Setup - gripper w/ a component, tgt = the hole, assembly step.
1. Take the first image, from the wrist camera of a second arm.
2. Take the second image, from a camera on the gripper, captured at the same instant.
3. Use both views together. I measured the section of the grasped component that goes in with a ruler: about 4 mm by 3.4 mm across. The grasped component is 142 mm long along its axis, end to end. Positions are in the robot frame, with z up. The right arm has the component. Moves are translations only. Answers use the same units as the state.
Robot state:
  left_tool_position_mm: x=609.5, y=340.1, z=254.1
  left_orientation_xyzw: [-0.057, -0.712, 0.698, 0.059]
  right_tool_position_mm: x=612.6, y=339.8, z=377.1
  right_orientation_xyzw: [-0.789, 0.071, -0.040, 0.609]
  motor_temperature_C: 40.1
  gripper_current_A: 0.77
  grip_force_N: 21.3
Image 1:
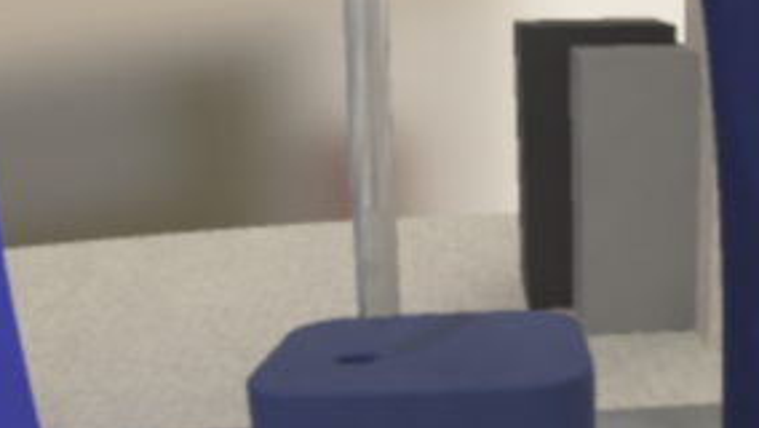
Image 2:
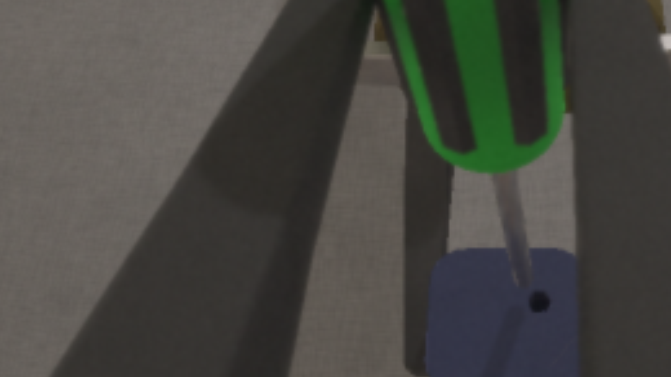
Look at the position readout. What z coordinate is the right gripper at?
377.1
